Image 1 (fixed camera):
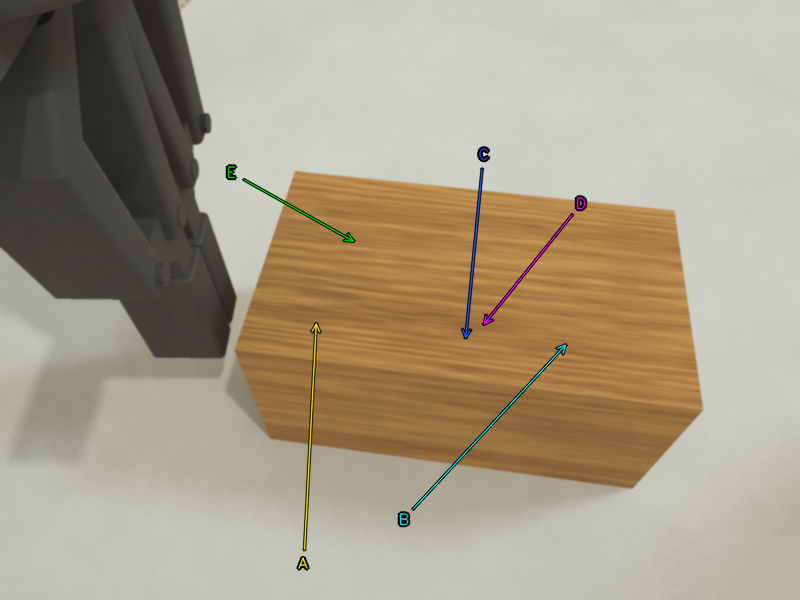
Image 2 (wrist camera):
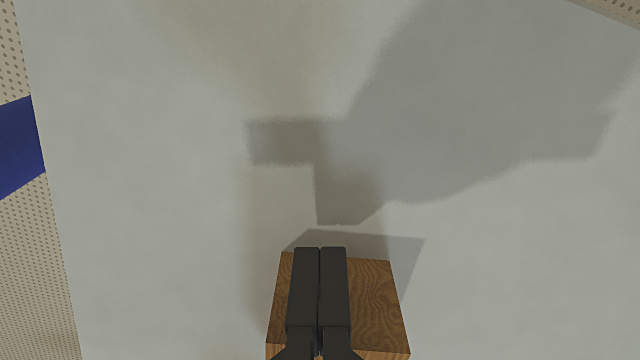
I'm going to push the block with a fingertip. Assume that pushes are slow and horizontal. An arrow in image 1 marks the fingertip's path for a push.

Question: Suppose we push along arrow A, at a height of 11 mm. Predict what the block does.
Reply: It slides, and turns clockwise by about 40° (seen from above).
